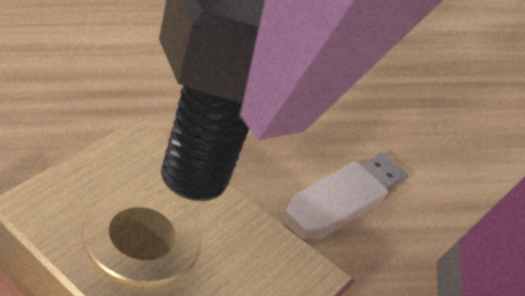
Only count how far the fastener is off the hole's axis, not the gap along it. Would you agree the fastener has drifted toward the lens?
No
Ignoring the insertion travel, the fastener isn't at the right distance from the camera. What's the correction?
Bring it closer to the camera.
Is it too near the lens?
No
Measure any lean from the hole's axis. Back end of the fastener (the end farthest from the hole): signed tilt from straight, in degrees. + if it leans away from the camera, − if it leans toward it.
2.4°
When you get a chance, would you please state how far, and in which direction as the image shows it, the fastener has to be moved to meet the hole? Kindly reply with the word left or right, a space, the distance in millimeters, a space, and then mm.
left 8.2 mm
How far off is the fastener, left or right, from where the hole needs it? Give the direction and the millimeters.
8.2 mm right
